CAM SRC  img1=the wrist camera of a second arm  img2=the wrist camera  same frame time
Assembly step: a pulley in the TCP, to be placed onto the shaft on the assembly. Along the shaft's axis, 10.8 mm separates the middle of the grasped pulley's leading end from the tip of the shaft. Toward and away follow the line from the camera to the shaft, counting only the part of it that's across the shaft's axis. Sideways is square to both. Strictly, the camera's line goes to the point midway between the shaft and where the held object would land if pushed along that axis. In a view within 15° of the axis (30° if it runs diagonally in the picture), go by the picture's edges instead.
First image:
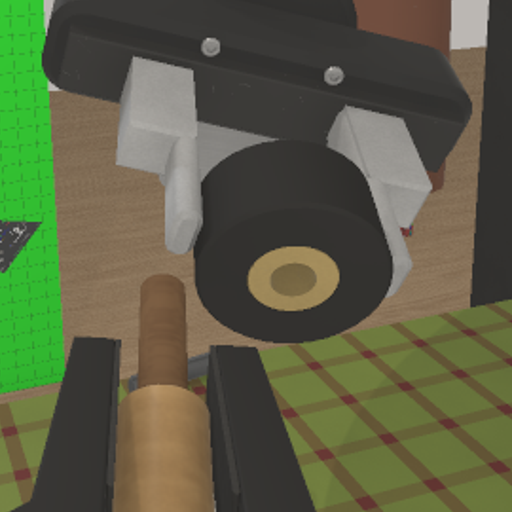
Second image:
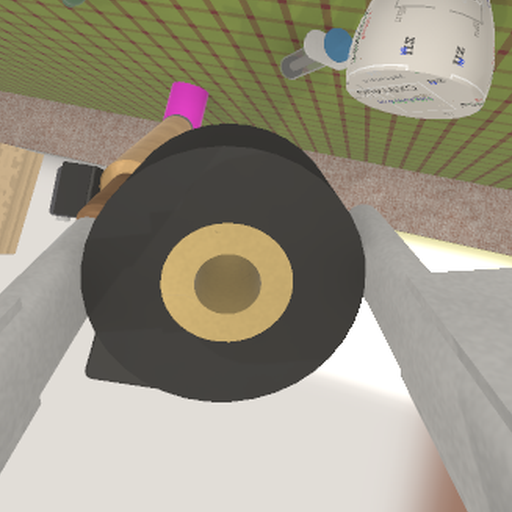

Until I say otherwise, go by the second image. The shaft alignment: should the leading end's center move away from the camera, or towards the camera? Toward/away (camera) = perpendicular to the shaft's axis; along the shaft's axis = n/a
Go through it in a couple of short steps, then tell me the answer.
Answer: The second image: leading end at [230, 229], shaft at [95, 225]
The first image: leading end at [293, 280], shaft at [162, 285]
Let g be the gap along the axis, d the offset away from the second image's camera, and s the offset to the right in the second image
s ≈ 23.5 mm
In the second image it looks -13.3 mm out along the axis: 0.45 g + 0.86 d - 0.23 s = -13.3
In the first image it looks 1.4 mm out along the axis: 0.72 g + 0.68 d + 0.16 s = 1.4
Solving: g = 10.7 mm, d = -14.8 mm
Answer: away
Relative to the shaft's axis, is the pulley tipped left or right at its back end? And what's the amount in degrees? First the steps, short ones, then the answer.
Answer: Leading end at [230, 229]
20 mm back along its center line: [228, 282]
If it were straight, that would be at [227, 281]
The difference has a component of 0.8 px right
At about 6.94 px/mm, that's 0.8 / 6.94 = 0.1 mm
Its back end leans asin(0.1 / 20) = 0° that way
Answer: 0°
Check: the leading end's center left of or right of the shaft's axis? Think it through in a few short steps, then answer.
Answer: Leading end at [230, 229], shaft at [95, 225]
Gap along the axis ≈ 10.8 mm
Pushed straight on, it lands at [231, 210]
Its miss has a component of 116.9 px right
Scale that way ≈ 4.98 px/mm
Offset = 116.9 / 4.98 = 23.5 mm
Answer: right
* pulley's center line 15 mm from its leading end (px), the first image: [284, 229]
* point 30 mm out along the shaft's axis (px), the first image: [162, 183]
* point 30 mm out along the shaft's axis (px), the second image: [27, 302]
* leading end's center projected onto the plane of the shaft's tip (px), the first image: [300, 321]
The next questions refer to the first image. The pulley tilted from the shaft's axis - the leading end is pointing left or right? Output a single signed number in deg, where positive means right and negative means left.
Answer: 0
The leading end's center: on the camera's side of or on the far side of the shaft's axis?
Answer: far side
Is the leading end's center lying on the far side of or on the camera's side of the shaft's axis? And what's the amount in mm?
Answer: 11.9 mm to the far side
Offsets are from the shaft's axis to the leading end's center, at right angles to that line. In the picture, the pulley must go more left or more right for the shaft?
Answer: More left
